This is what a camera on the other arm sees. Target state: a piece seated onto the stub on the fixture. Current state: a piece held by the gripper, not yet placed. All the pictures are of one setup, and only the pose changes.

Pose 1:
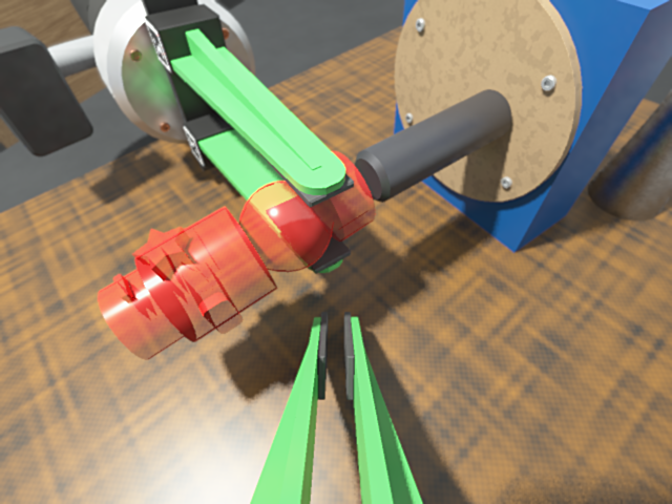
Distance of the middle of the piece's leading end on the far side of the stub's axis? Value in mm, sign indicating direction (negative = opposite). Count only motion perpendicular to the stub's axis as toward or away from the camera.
1.7
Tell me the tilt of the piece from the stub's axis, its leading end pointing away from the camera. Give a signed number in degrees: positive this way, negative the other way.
-4
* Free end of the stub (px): (367,179)
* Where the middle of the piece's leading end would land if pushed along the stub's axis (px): (365,180)
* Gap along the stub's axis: 6.2 mm

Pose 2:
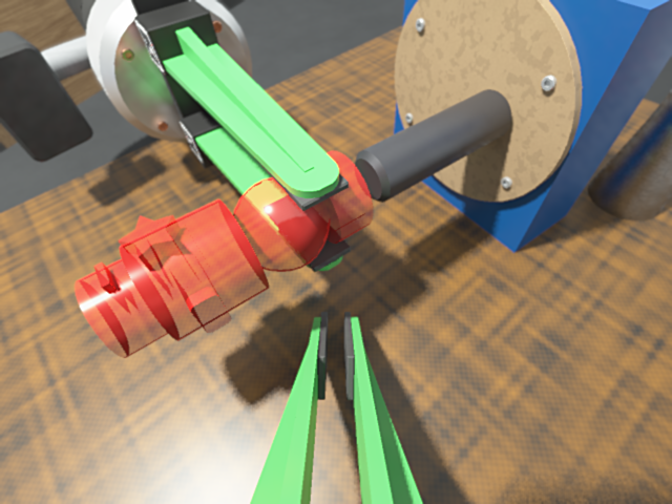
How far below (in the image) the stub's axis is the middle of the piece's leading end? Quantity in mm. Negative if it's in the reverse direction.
0.0
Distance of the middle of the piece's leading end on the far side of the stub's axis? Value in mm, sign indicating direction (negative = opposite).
0.0
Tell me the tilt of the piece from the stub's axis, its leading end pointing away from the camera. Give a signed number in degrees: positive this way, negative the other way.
0
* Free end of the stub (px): (367,179)
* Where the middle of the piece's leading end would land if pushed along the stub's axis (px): (367,179)
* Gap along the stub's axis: 8.0 mm

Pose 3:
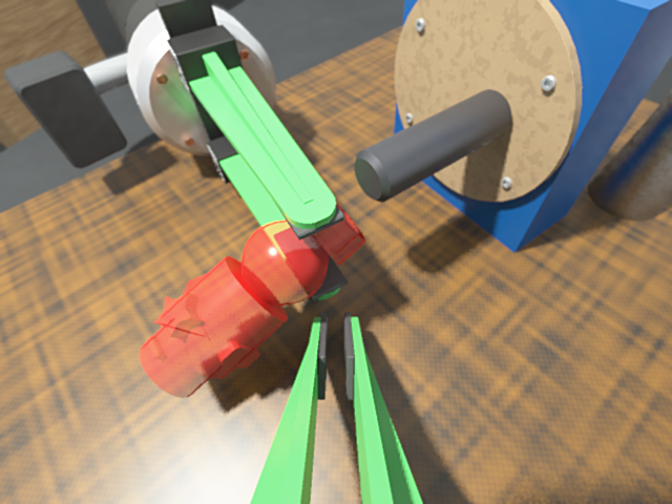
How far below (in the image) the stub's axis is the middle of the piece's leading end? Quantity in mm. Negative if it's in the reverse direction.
5.4
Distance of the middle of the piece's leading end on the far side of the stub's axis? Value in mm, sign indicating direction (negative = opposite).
6.4
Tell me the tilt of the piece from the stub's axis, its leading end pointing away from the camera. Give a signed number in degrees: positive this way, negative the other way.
-16
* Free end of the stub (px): (367,179)
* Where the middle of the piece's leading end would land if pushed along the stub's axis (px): (367,197)
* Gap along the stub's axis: 12.0 mm

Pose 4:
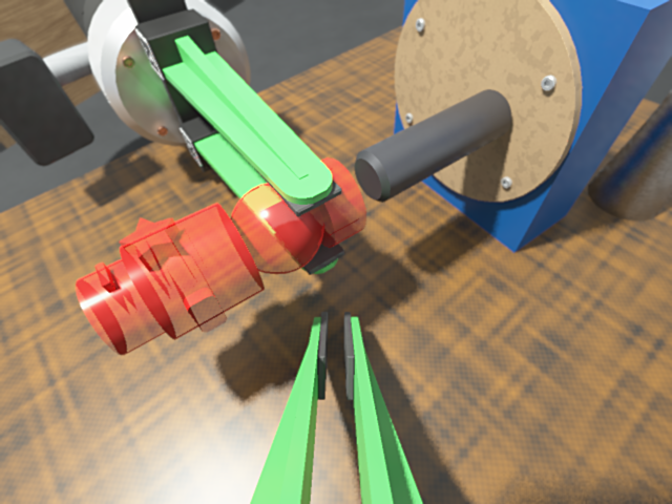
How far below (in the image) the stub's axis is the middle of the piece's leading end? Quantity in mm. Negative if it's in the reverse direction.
0.9
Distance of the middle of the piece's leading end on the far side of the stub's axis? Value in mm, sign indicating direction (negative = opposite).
4.2
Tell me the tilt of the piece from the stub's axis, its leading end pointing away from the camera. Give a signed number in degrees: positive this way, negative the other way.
1
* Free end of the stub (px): (367,179)
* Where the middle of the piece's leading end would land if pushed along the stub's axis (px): (363,184)
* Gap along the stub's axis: 8.9 mm

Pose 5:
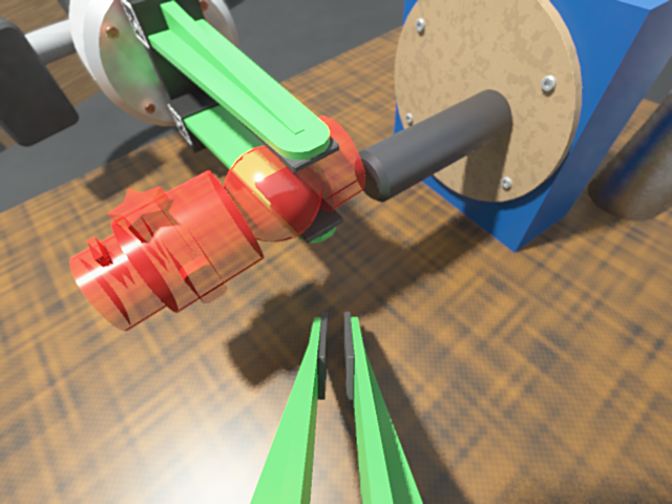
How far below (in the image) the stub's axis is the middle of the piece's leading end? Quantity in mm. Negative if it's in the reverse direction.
-10.9
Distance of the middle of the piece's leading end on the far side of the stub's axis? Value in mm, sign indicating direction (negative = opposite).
-0.6
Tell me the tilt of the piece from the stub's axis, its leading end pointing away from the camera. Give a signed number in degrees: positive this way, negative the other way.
-2
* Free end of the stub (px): (367,179)
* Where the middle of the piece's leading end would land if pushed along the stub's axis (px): (354,149)
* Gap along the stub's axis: 5.8 mm

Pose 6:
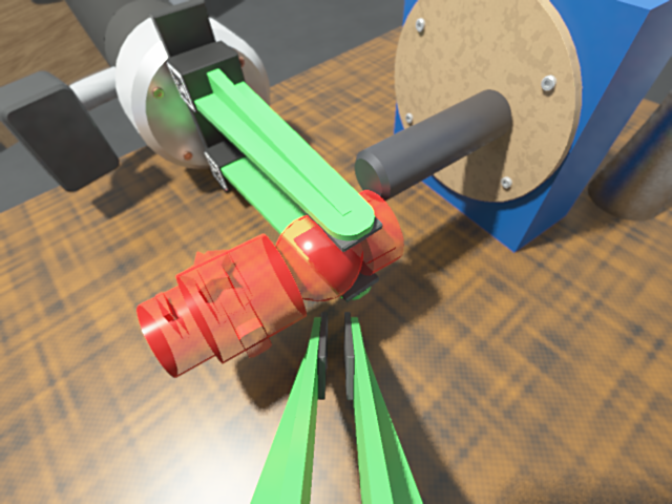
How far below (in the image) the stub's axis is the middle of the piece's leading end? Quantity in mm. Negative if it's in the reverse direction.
16.1
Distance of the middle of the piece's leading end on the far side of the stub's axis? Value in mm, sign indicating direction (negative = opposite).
6.0
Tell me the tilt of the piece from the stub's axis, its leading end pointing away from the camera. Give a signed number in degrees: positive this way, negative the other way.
-1
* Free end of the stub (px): (367,179)
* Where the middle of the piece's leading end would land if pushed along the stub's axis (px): (382,224)
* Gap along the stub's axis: 1.2 mm

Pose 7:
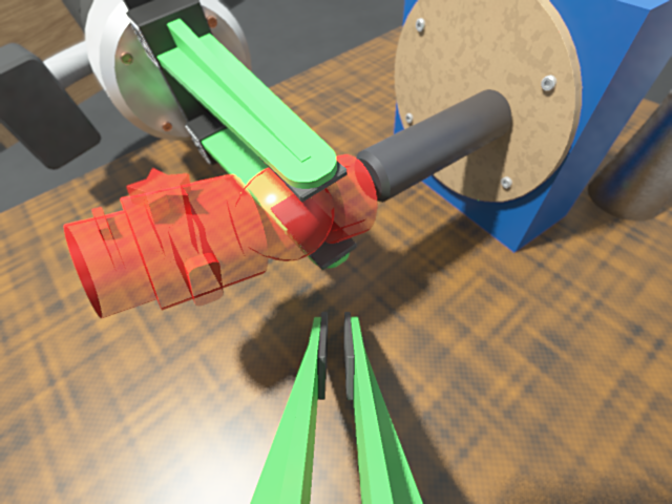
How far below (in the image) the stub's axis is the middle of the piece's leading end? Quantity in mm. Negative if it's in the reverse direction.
2.2
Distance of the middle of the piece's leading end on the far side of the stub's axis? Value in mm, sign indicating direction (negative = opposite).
3.1
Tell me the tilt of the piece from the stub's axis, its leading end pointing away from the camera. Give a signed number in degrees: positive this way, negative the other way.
9
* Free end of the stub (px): (367,179)
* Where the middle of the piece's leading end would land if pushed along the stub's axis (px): (366,187)
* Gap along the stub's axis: 6.1 mm

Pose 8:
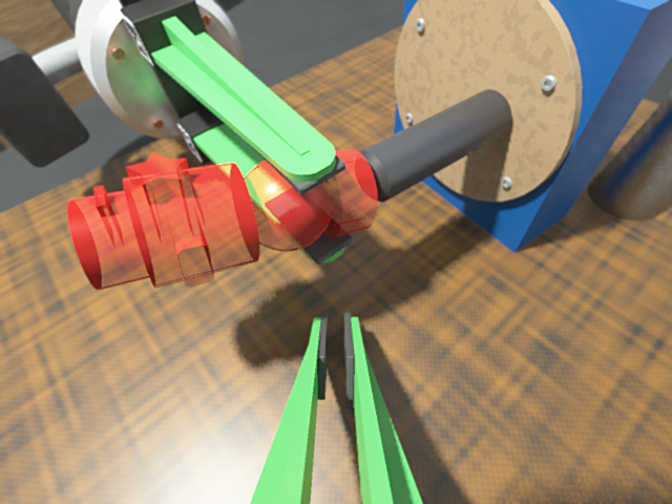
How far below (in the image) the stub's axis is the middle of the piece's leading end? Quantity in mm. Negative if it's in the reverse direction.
1.5
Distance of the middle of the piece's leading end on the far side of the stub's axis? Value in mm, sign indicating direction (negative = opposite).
1.9
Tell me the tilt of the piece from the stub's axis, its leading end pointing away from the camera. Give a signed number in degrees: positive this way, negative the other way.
3
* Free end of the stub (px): (367,179)
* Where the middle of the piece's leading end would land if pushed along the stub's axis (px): (367,184)
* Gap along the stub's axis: 4.6 mm
